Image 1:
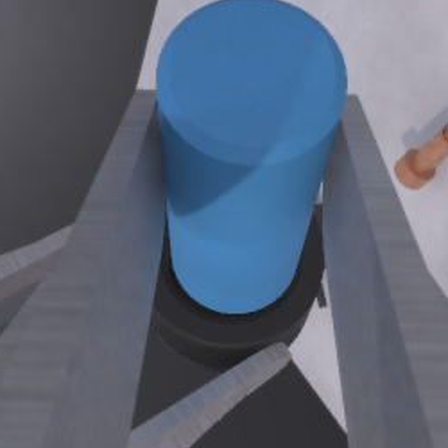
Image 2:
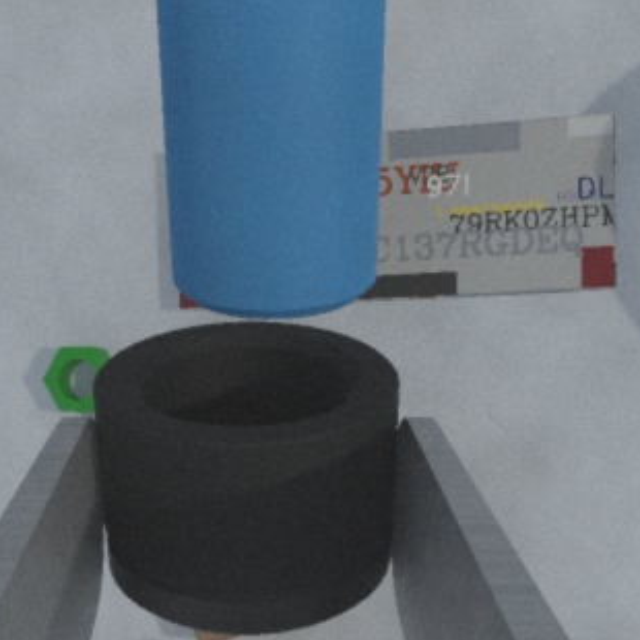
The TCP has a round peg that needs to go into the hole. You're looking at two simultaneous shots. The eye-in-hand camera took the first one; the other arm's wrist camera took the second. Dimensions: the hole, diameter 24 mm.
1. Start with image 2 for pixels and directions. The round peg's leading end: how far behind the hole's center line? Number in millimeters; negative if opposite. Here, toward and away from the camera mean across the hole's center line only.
-2
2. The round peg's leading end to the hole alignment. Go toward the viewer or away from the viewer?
away
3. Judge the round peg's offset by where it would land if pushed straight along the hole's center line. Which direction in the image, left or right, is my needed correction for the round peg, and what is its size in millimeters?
Left, 3 mm
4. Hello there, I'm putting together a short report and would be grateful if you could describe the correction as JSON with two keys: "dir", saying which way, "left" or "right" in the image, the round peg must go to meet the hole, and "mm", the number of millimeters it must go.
{"dir": "left", "mm": 3}
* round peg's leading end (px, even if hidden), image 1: (234, 254)
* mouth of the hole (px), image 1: (231, 252)
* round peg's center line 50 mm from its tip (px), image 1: (246, 132)
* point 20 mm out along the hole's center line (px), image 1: (235, 216)
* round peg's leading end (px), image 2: (274, 288)
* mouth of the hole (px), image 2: (245, 375)
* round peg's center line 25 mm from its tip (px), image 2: (271, 40)
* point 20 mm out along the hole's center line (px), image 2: (242, 199)
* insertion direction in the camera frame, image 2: [0.02, 0.87, 0.50]
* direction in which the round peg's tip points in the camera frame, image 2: [0.02, 0.87, 0.50]
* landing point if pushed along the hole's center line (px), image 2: (274, 381)
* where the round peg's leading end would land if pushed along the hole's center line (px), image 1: (232, 272)
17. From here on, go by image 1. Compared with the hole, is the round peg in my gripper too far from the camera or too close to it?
It's too close to the camera.
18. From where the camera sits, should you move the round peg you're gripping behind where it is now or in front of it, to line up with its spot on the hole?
Behind
